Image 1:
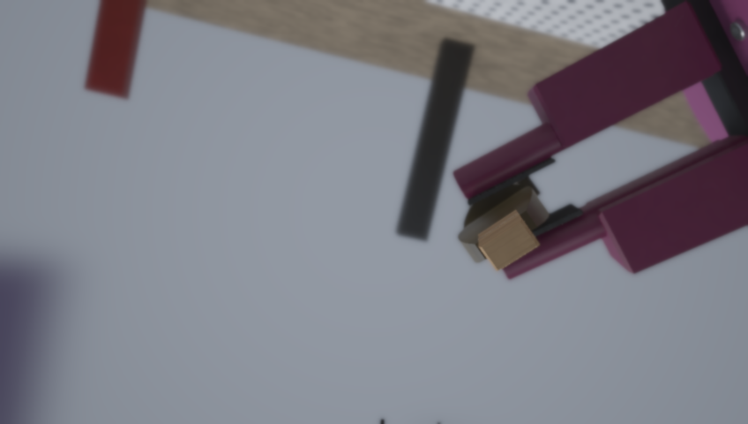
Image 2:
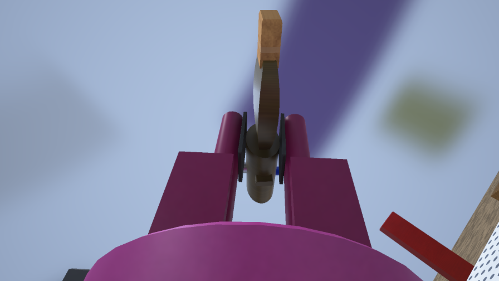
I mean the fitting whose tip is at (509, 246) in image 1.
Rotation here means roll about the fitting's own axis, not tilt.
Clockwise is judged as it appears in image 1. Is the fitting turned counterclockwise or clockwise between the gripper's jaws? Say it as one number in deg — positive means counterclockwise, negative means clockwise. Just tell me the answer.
+7

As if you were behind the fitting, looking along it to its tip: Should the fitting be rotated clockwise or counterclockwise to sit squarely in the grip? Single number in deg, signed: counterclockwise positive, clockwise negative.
+7

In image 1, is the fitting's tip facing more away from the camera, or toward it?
Toward

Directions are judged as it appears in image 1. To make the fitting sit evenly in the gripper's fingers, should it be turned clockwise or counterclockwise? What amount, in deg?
Clockwise, 7°
